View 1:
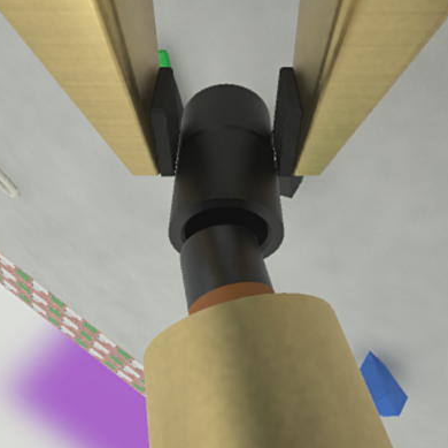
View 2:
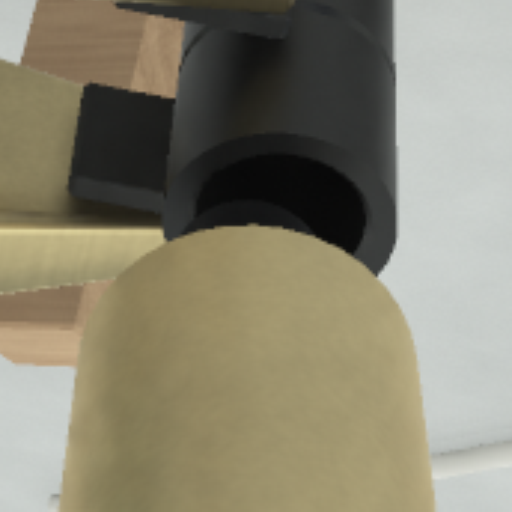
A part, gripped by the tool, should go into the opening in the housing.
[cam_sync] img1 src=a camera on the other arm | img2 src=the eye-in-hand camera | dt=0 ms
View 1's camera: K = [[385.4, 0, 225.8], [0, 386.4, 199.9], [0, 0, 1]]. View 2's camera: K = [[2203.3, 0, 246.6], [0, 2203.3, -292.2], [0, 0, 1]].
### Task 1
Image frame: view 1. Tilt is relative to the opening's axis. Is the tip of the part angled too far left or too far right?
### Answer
Too far left
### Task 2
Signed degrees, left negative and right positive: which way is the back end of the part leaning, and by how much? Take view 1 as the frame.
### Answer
+12.3°
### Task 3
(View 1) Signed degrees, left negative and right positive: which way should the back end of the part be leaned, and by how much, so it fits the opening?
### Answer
-12.3°
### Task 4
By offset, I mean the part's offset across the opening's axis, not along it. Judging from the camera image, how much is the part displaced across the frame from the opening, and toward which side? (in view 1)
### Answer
1 mm toward the left
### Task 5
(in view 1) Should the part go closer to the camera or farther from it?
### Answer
Farther
